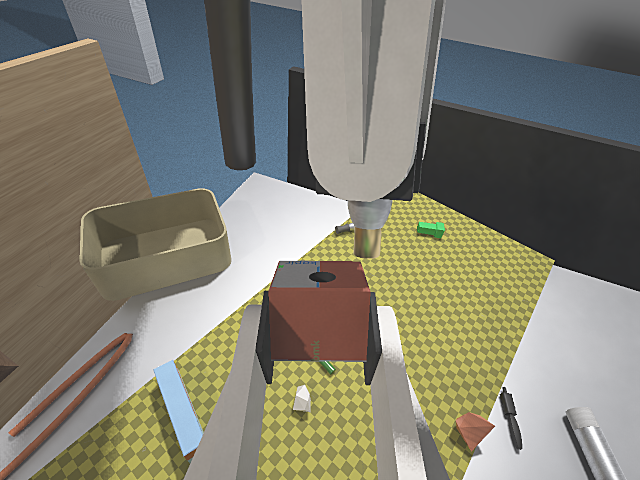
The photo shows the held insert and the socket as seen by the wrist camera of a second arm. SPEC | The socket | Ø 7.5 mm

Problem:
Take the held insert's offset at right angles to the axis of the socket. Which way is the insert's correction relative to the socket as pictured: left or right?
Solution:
Left
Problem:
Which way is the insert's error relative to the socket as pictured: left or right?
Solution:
Right
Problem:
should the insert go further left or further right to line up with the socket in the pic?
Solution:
further left
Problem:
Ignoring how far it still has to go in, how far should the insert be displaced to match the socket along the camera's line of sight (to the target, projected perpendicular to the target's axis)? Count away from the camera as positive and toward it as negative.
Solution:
+2.9 mm
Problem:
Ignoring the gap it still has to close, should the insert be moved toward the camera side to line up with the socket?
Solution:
No
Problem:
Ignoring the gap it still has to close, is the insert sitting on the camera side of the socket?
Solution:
Yes
